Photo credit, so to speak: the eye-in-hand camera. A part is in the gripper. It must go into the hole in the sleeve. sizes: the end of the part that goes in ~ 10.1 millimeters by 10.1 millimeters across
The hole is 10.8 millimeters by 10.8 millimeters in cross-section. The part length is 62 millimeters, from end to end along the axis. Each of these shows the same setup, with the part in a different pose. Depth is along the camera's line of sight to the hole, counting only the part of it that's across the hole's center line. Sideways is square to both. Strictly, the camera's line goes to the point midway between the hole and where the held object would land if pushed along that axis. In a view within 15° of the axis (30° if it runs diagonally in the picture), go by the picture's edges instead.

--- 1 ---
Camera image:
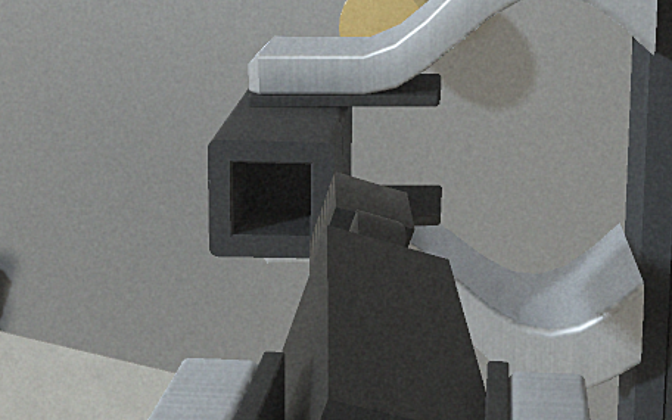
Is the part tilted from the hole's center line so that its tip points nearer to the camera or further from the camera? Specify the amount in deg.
Further, 2.1°
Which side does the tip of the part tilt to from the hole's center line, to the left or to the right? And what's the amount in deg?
Left, 5.6°
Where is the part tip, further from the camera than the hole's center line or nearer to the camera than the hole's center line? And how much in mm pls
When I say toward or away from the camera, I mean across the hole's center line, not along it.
Nearer, 4.6 mm
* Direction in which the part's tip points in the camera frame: [-0.18, -0.23, 0.96]

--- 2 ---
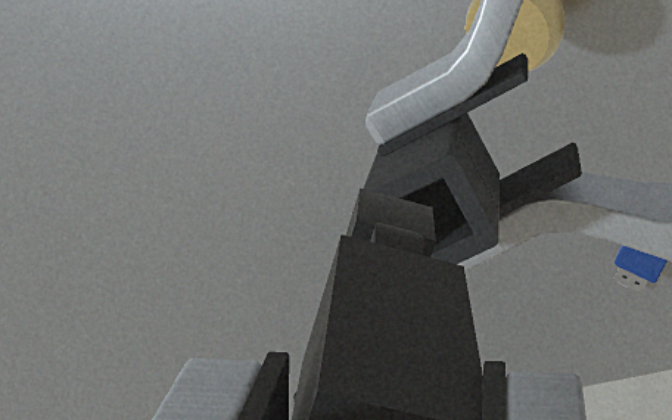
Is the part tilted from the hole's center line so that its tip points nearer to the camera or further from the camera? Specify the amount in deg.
Further, 4.6°
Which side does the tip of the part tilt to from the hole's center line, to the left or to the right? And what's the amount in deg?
Left, 5.1°
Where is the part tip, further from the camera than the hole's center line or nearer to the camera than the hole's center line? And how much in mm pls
Nearer, 7.7 mm
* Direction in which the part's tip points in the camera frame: [-0.12, -0.18, 0.98]

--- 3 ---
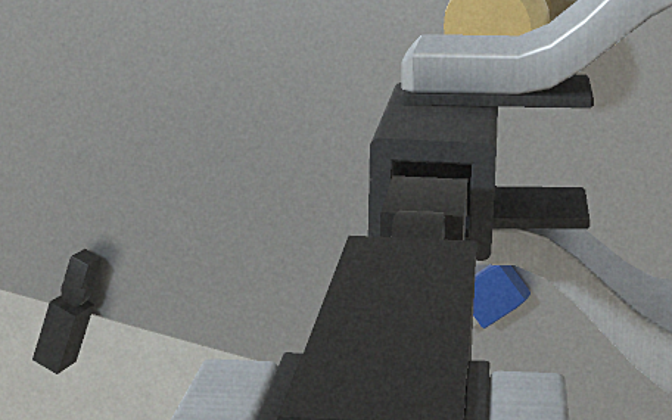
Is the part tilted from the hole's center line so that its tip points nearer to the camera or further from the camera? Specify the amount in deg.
0.0°
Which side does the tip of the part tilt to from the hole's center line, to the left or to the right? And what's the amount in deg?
0.0°
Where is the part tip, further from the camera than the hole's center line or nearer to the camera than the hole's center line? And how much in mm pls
0.0 mm
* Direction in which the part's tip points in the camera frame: [-0.01, -0.23, 0.97]

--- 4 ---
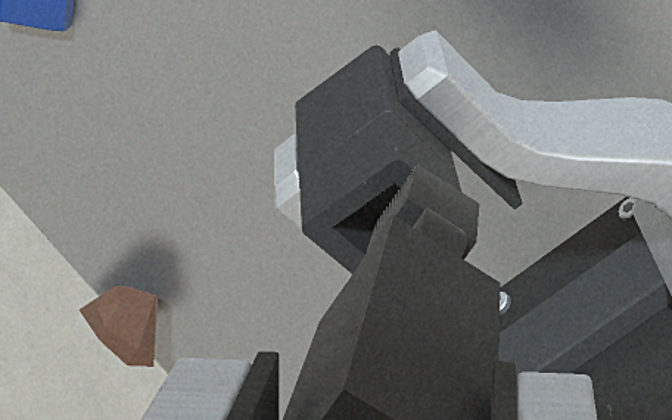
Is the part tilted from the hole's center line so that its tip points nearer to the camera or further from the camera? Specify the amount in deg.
Further, 19.4°
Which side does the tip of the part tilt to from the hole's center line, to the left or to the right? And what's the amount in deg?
Right, 9.3°
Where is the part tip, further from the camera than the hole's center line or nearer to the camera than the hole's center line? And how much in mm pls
Nearer, 3.7 mm
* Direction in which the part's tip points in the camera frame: [-0.01, -0.23, 0.97]

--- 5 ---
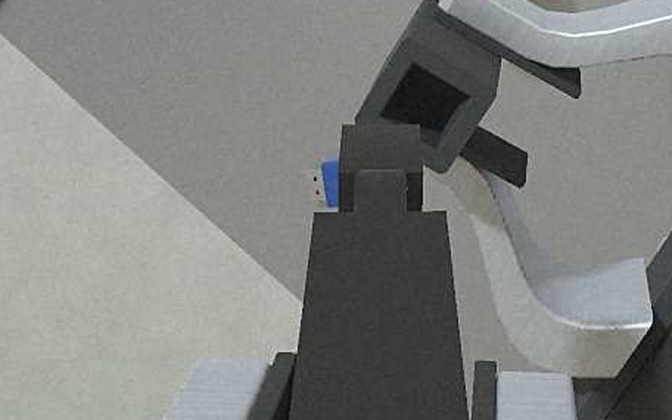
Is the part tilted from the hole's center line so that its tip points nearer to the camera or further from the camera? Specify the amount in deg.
Nearer, 2.4°
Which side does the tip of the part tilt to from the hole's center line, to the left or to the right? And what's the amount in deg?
Left, 9.9°
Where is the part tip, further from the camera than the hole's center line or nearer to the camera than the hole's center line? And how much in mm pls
Nearer, 2.1 mm
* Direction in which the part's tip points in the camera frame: [-0.12, -0.38, 0.92]

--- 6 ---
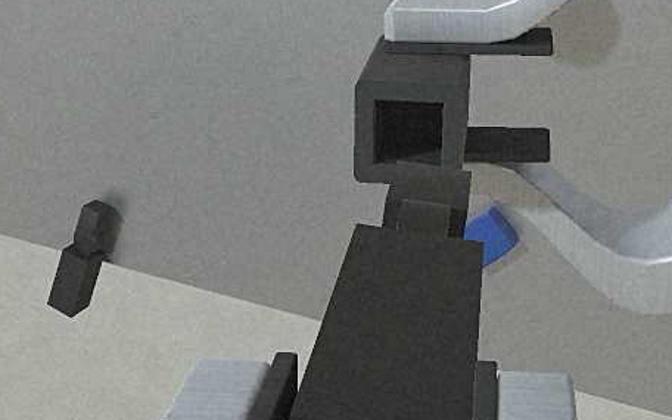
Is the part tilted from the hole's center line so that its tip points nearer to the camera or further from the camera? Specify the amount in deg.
0.0°
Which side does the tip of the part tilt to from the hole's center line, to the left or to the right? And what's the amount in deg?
0.0°
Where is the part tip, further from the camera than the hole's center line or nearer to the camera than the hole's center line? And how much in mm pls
Nearer, 1.8 mm
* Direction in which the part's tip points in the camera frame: [-0.01, -0.27, 0.96]

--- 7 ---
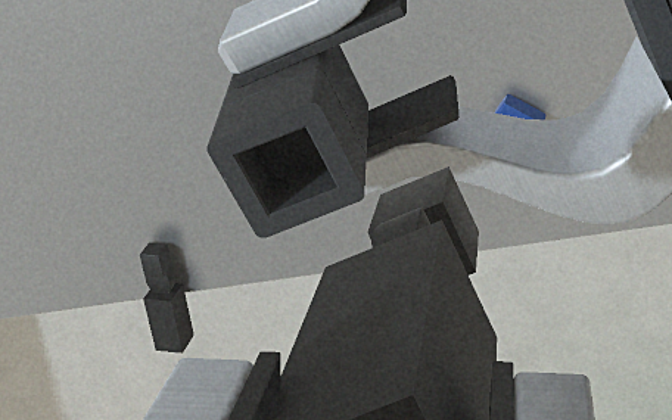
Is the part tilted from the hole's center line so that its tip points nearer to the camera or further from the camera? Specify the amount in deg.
Further, 9.0°
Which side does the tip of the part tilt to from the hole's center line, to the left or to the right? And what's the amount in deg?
Right, 6.9°
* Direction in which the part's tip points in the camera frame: [-0.01, -0.23, 0.97]

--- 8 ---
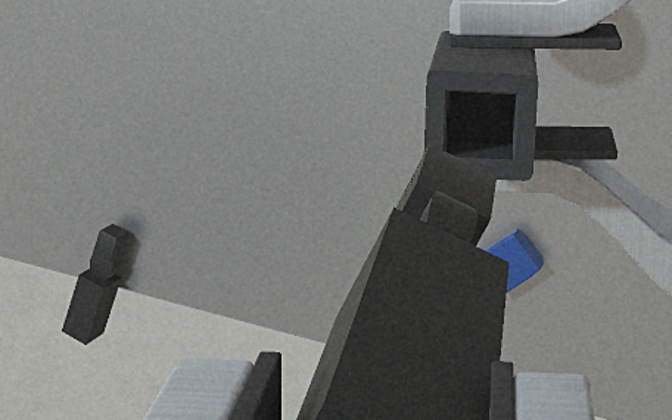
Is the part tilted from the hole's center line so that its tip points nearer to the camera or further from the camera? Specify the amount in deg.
Nearer, 3.9°
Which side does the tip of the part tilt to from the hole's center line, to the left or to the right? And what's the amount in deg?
Right, 2.1°
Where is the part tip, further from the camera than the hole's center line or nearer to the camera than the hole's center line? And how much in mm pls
Further, 2.0 mm
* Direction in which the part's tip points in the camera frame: [0.03, -0.29, 0.96]
